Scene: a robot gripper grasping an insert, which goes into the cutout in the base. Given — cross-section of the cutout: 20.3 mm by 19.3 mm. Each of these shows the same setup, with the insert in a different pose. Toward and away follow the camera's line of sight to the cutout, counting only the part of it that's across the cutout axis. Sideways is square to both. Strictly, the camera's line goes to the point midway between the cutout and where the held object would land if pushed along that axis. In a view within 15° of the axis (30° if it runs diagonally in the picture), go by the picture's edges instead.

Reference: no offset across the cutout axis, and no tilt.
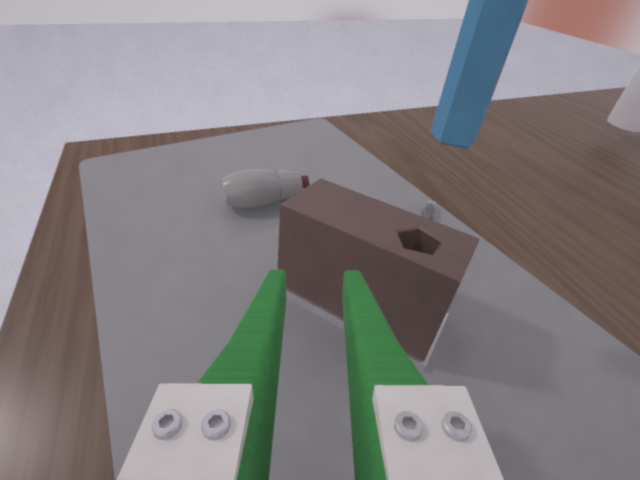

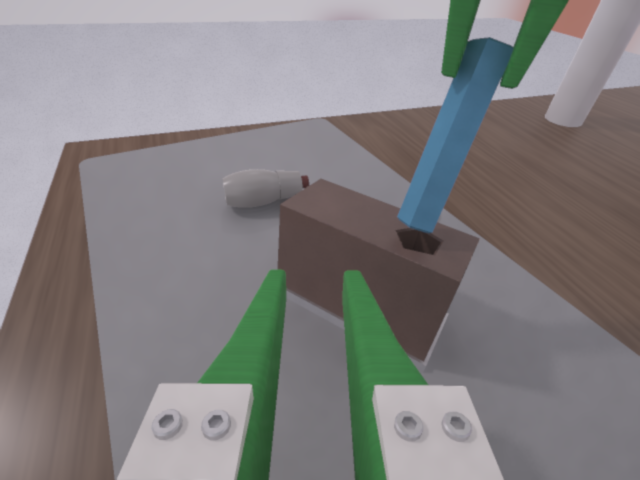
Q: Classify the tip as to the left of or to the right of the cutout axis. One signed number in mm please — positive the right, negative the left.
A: -3.5
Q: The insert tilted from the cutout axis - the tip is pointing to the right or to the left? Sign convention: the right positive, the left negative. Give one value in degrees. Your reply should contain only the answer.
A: -5
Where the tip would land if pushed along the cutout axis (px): (412, 236)

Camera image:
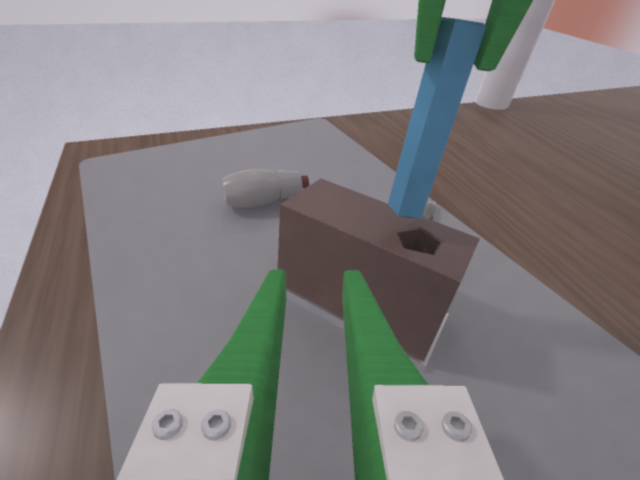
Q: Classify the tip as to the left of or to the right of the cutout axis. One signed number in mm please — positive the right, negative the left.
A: -9.5
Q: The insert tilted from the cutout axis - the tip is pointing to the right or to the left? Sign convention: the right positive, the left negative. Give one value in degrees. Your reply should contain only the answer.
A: -1
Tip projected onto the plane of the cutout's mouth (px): (401, 225)

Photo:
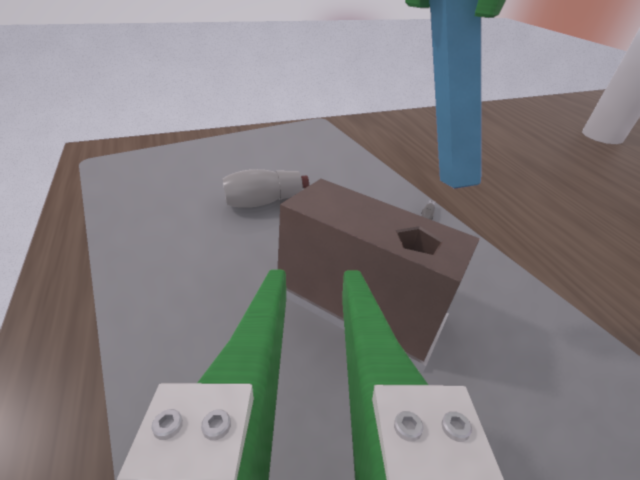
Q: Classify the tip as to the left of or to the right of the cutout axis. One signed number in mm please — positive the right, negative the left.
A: 8.8
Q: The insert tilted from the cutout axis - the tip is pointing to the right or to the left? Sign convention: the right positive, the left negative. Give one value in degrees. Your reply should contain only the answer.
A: 20
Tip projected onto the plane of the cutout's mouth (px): (442, 233)

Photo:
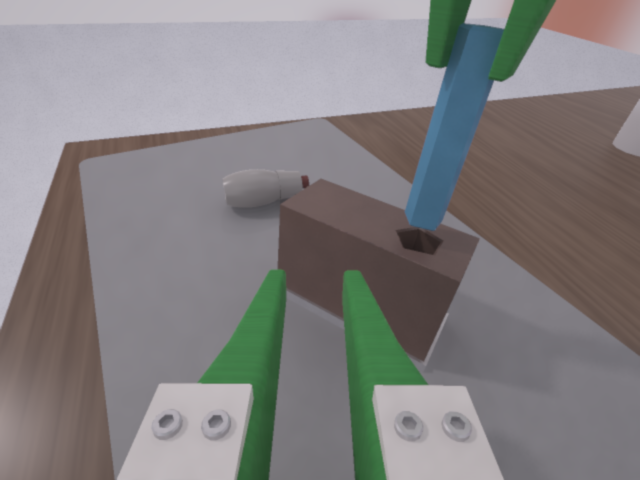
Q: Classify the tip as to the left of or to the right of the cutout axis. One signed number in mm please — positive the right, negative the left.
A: -1.3
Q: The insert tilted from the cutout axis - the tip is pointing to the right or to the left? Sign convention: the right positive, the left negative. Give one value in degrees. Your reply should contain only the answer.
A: 0
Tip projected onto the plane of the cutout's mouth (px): (417, 234)

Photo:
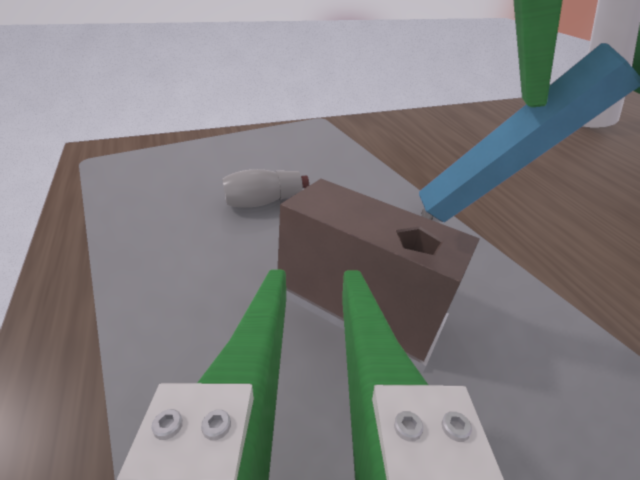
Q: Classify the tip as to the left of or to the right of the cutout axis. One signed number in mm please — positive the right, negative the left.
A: 0.5
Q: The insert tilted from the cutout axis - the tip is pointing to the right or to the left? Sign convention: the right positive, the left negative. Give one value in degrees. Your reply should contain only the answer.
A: -32
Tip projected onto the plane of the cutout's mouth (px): (422, 234)

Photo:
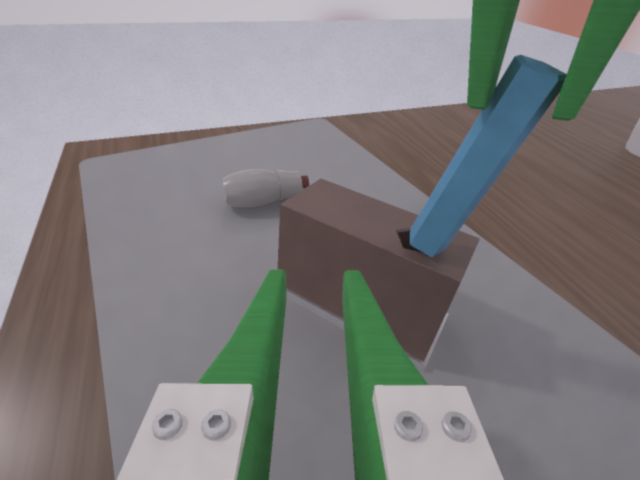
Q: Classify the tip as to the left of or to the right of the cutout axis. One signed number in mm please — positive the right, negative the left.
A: 2.8
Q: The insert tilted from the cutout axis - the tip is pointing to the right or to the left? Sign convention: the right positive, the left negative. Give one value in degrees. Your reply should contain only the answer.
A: -11
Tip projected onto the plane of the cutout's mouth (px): (423, 247)

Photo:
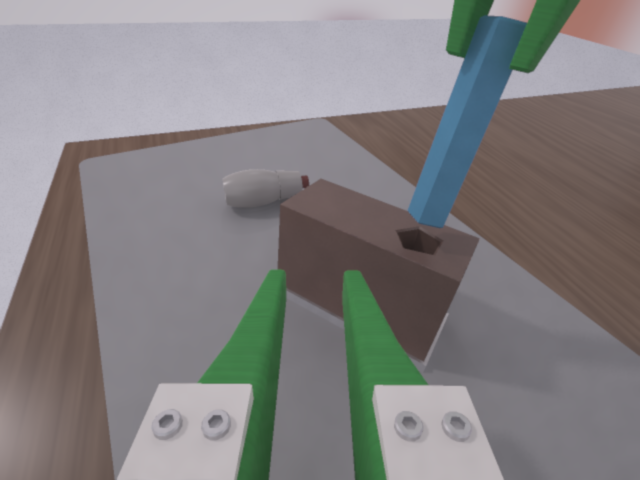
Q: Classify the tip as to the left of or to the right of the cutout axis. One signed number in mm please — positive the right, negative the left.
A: 0.1
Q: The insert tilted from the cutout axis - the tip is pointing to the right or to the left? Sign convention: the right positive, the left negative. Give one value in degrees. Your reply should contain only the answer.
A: -3
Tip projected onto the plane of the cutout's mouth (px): (420, 238)
